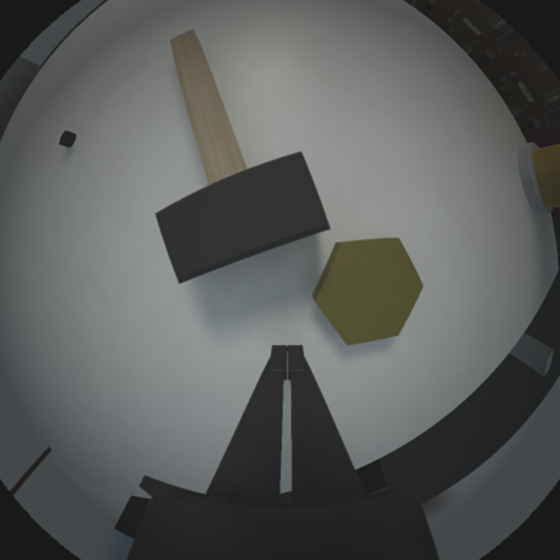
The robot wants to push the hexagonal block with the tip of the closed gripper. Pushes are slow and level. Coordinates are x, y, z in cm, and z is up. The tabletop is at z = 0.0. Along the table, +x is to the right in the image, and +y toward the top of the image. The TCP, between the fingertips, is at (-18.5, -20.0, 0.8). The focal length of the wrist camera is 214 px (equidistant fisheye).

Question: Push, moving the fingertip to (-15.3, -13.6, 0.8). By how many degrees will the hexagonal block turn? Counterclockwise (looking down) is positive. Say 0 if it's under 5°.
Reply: -42

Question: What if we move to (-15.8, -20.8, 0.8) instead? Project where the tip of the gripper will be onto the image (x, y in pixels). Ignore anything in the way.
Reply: (325, 358)

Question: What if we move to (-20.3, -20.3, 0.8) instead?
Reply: (261, 352)
